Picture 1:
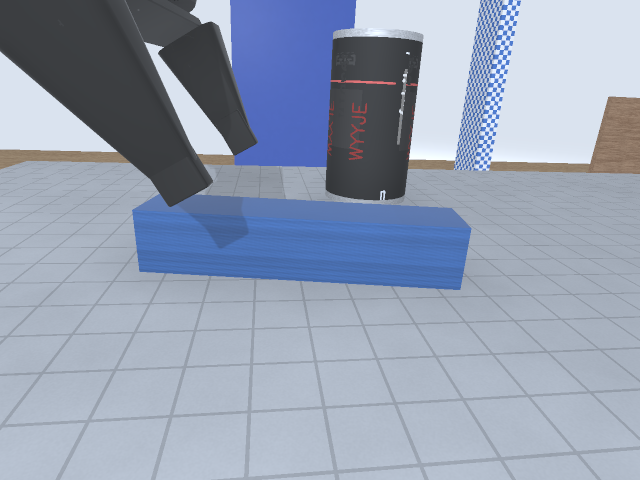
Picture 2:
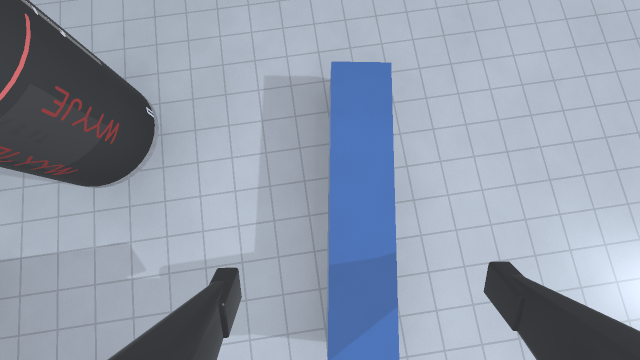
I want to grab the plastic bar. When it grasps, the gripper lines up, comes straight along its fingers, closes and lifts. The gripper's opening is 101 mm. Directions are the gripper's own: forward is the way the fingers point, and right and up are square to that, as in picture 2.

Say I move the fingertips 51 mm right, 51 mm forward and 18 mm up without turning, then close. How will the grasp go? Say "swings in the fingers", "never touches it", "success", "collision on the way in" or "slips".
collision on the way in
